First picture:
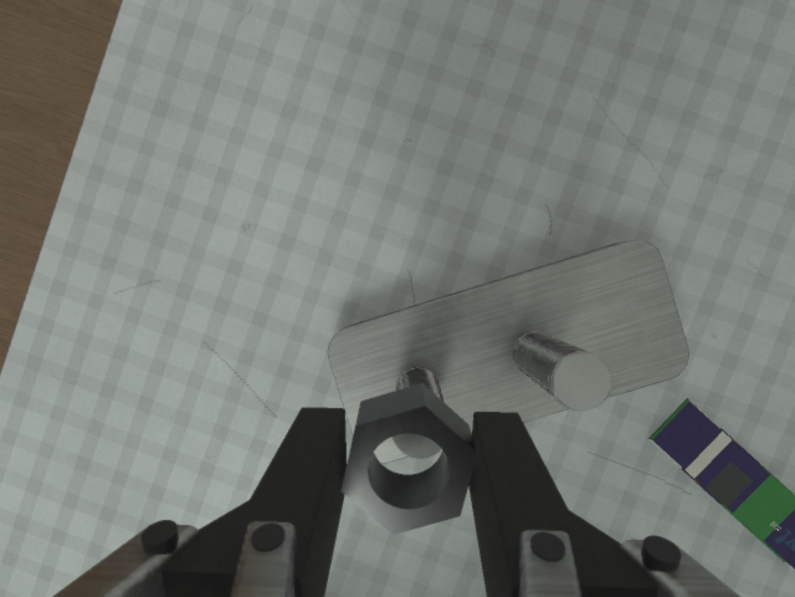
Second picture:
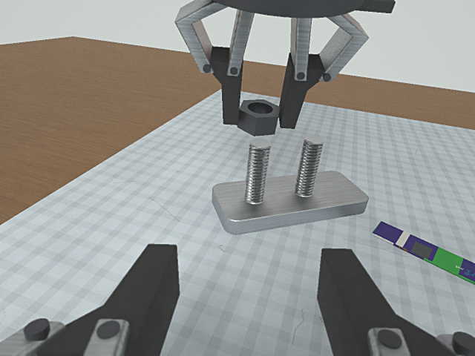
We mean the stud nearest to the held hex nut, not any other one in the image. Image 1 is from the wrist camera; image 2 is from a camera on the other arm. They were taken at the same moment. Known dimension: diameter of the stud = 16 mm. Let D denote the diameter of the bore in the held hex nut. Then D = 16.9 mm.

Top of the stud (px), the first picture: [420, 430]
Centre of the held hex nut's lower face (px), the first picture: [407, 441]
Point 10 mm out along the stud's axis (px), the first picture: [420, 443]
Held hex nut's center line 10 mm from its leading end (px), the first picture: [408, 463]
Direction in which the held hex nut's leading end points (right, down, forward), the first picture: [0.01, -0.17, 0.99]
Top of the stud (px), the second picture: [260, 142]
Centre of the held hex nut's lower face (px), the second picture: [257, 126]
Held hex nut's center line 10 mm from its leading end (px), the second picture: [259, 112]
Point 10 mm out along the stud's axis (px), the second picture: [261, 129]
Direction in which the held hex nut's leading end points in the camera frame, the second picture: [-0.10, 0.79, 0.60]
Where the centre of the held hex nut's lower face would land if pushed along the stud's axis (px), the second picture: [255, 141]
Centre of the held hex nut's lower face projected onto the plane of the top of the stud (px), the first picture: [408, 425]

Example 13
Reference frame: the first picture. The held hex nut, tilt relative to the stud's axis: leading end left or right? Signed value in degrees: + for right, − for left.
-1

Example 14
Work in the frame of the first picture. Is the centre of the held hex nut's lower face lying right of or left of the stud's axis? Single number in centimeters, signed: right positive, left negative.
-0.3

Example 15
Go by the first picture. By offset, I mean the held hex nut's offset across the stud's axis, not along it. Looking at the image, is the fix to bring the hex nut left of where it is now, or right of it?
The fix is to bring it right.

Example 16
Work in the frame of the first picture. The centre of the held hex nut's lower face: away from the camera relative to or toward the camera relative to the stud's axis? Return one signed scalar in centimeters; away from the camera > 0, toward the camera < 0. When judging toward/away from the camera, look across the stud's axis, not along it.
-0.1

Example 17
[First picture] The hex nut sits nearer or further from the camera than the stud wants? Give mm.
Nearer, 1 mm.

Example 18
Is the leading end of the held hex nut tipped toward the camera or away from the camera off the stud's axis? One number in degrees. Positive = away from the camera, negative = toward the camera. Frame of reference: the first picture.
-8
